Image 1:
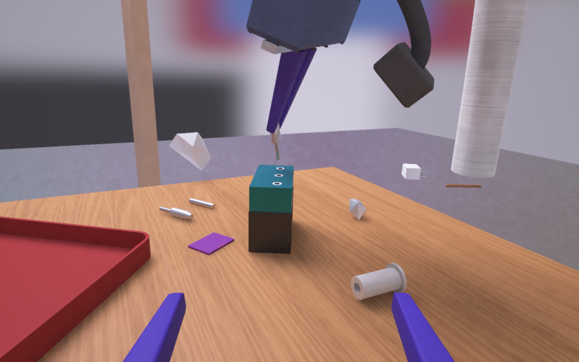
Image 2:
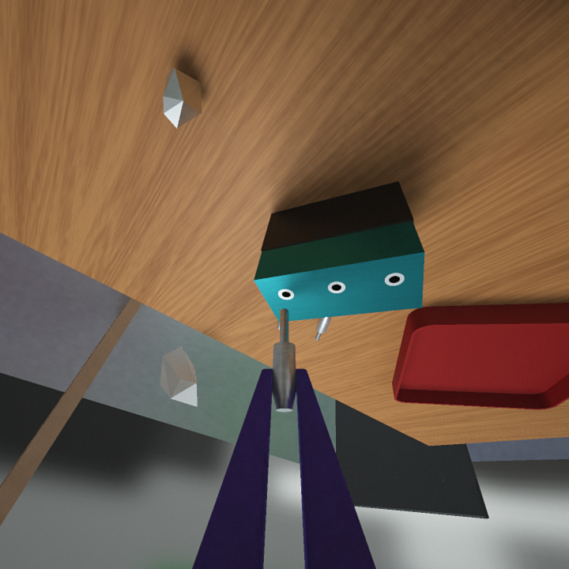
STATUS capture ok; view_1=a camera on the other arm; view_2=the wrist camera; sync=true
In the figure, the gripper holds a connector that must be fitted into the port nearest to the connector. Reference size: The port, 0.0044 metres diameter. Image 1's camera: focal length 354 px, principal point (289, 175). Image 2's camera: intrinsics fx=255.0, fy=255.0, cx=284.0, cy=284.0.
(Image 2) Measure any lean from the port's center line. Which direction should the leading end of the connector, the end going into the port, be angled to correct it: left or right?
right

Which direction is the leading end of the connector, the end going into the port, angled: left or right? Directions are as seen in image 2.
left

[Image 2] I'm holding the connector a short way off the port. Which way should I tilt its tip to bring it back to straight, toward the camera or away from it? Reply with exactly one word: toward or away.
away

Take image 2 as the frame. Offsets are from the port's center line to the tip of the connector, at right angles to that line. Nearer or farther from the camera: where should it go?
nearer

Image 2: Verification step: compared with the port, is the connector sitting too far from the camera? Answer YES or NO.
YES

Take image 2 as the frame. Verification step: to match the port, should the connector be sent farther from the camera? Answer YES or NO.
NO
